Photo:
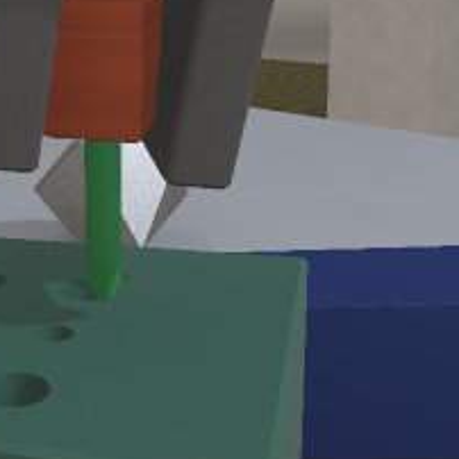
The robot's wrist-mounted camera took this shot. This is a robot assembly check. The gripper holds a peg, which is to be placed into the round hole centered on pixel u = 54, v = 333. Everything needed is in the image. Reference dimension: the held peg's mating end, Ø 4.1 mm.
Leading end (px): (104, 296)
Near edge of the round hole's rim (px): (54, 341)
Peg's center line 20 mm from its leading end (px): (103, 134)
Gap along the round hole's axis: 2.9 mm
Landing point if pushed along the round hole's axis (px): (104, 319)

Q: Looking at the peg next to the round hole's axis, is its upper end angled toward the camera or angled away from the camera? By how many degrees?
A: Toward, 7.1 deg

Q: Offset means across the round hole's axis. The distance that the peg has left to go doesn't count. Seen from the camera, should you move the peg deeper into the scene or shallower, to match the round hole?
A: Shallower
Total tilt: 7.1 deg
